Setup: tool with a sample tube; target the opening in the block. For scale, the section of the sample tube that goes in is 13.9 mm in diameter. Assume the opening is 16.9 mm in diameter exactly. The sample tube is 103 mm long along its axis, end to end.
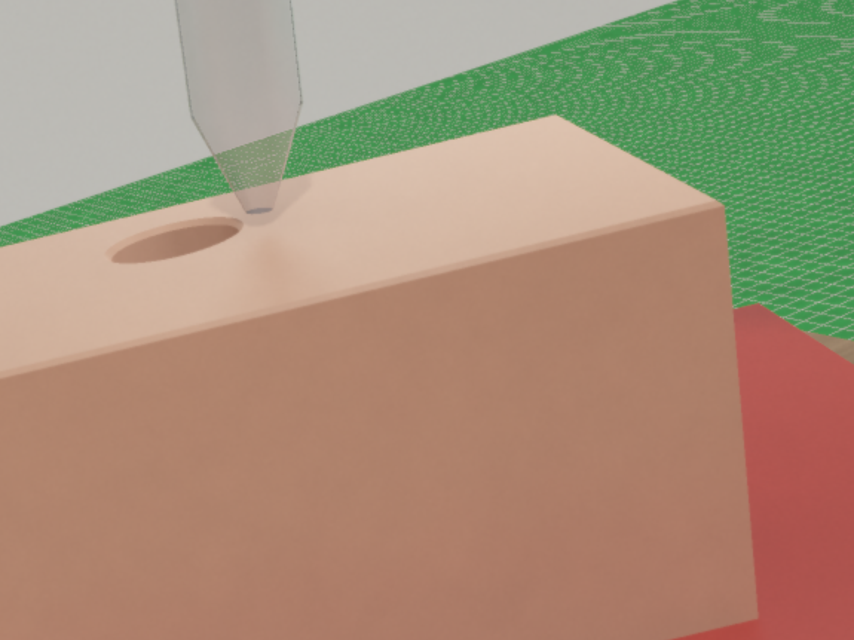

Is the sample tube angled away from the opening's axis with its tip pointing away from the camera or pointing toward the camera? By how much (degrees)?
Toward, 1.4°
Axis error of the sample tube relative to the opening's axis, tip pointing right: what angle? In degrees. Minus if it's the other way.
-4.8
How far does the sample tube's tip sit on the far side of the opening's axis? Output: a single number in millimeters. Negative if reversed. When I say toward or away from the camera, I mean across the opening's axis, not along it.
-4
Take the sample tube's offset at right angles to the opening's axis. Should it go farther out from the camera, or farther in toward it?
Farther out from the camera, 4 mm.
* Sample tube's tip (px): x=259, y=210
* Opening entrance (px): x=173, y=239
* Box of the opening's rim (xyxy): [110, 218, 237, 261]
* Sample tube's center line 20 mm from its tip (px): x=238, y=45
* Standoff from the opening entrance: 2 mm
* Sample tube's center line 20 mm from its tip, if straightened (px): x=225, y=48
